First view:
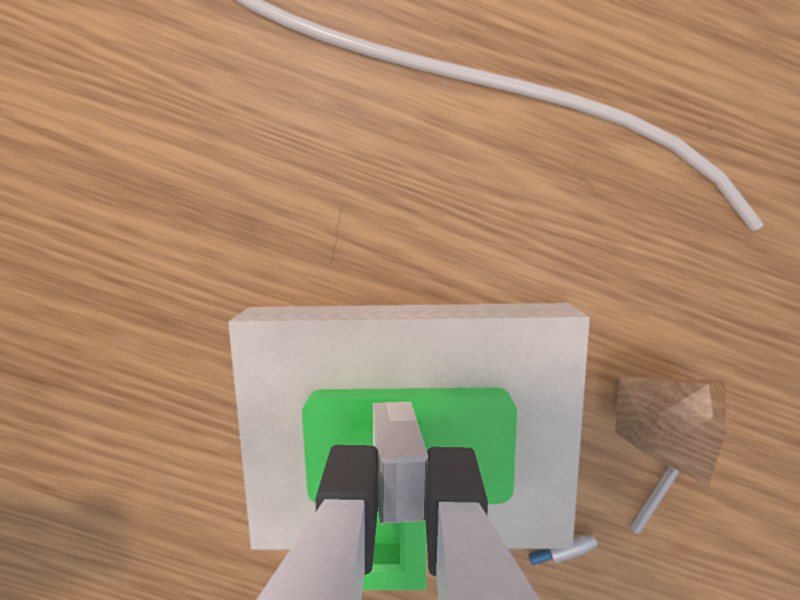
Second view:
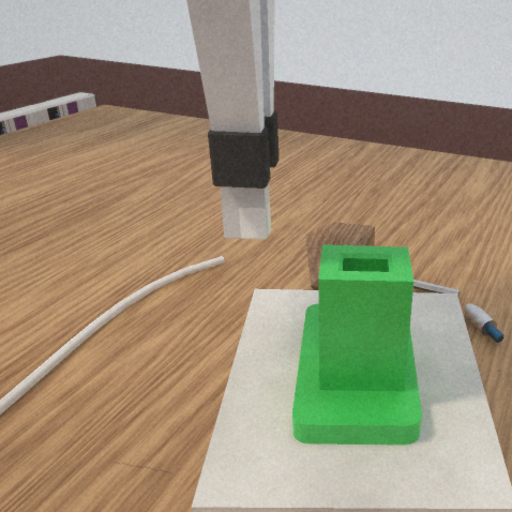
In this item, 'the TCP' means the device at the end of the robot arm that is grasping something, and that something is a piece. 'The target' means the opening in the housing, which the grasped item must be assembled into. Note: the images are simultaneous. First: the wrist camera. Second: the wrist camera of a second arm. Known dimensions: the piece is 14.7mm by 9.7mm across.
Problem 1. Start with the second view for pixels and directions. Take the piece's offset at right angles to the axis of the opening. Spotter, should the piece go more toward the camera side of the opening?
Yes
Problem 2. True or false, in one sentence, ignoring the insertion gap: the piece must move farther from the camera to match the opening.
False, it must not move farther from the camera.
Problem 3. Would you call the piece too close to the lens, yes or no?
No
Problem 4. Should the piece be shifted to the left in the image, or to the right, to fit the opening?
It should be shifted to the right.
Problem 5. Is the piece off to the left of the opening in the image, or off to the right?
It's off to the left.
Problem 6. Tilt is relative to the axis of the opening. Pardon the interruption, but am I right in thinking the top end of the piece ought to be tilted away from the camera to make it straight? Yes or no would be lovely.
No
